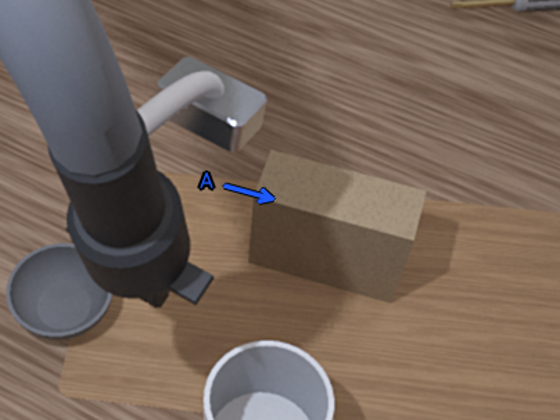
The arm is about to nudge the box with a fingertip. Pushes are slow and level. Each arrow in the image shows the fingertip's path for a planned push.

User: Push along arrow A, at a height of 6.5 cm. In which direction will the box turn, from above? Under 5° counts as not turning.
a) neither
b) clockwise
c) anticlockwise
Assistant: a
